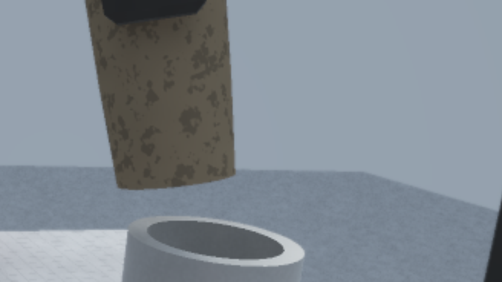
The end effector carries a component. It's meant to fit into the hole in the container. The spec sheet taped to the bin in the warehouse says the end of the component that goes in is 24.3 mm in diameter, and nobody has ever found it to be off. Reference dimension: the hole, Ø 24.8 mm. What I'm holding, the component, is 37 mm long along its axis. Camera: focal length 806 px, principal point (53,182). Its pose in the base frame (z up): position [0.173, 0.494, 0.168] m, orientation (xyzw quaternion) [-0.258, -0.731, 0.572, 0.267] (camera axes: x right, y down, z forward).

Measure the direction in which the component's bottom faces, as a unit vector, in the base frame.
[-0.09, 0.23, -0.97]
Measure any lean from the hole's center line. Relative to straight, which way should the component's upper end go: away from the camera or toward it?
Its upper end should go toward the camera.
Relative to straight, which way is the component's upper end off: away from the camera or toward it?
Its upper end is off away from the camera.
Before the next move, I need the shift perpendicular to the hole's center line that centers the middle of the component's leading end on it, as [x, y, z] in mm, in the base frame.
[-1.8, 9.1, 0.0]
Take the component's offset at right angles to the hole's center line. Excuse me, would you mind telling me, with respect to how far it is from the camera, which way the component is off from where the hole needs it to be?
Too far from the camera
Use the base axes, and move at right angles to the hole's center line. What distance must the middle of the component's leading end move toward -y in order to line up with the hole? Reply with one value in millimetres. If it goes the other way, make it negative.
-9.1
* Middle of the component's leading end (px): (175,180)
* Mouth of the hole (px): (214,238)
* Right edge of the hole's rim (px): (284,248)
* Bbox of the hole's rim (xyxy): [147, 220, 284, 259]
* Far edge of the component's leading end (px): (178,173)
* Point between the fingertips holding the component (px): (158,25)
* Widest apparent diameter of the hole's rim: 138 px
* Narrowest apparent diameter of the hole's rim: 34 px
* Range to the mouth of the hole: 15.0 cm
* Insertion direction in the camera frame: [-0.10, 0.97, 0.20]
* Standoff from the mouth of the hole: 9.1 mm
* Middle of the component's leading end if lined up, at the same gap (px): (221,189)
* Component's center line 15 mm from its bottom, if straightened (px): (186,99)
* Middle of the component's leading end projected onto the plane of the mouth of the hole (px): (169,227)
